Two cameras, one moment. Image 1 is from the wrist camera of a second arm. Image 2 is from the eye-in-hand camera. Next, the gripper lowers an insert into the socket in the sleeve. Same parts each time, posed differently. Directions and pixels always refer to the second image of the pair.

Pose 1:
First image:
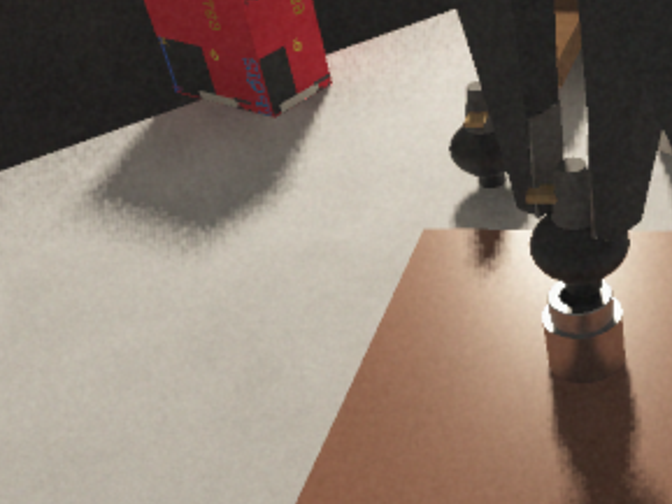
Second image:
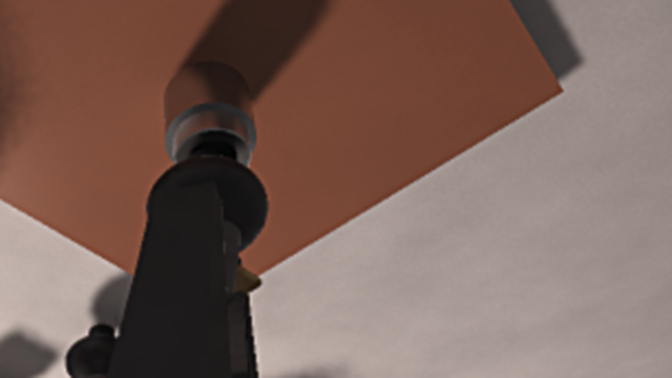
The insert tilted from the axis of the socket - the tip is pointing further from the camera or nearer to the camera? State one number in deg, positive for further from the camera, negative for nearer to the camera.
0

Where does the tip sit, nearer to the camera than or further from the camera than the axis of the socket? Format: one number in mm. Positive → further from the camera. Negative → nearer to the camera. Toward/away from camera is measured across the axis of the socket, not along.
0.6
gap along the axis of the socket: 1.0 mm

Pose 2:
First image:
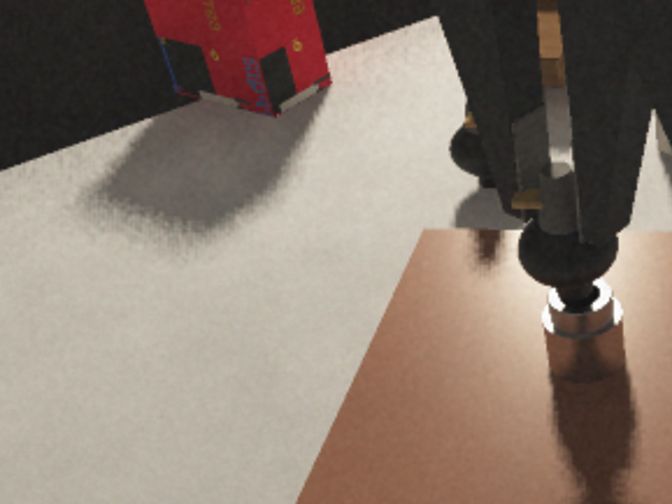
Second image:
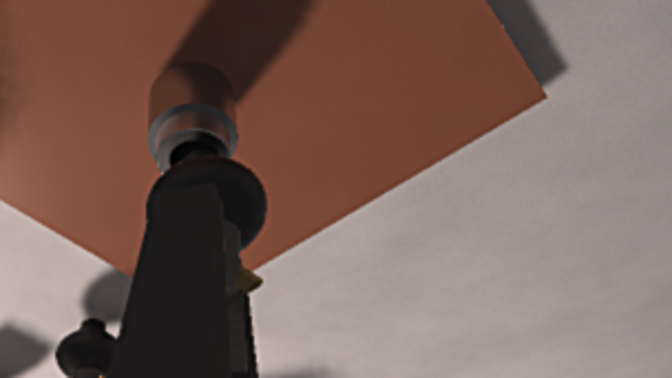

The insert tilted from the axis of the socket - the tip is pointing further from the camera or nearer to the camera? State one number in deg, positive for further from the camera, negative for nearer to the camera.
0

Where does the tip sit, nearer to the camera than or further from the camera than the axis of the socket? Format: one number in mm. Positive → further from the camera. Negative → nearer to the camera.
-0.4
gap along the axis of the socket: 2.9 mm

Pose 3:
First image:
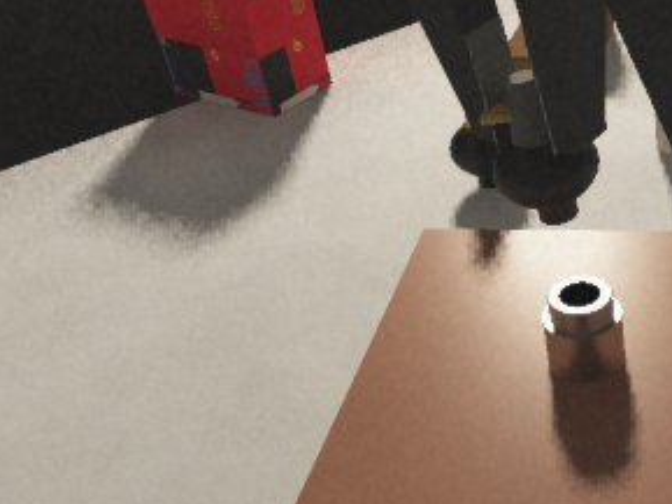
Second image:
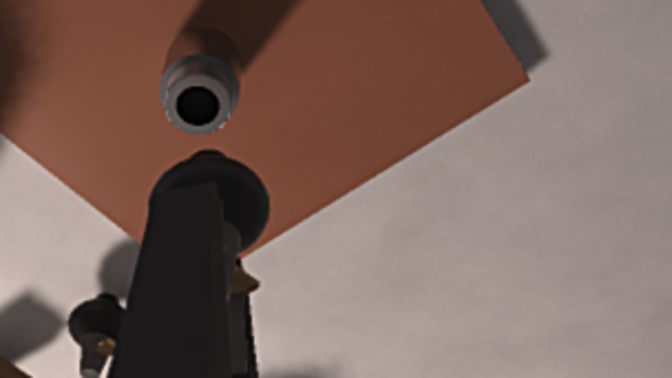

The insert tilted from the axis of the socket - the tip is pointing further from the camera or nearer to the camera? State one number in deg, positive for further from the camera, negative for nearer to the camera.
-7

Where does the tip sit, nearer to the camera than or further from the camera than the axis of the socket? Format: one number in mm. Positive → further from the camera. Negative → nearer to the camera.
-1.8
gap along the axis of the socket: 27.9 mm

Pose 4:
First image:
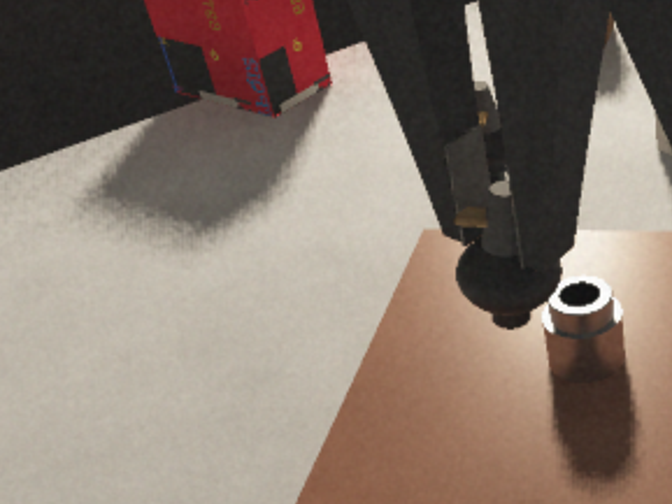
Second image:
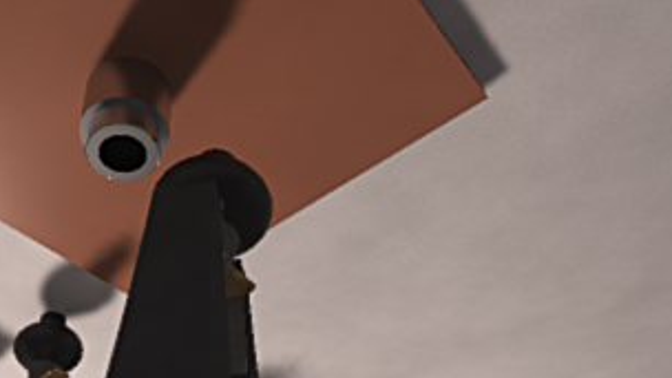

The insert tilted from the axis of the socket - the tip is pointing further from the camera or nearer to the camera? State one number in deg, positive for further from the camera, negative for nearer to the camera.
0

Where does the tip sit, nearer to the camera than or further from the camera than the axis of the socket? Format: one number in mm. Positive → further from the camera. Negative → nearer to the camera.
-1.3
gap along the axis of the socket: 3.8 mm
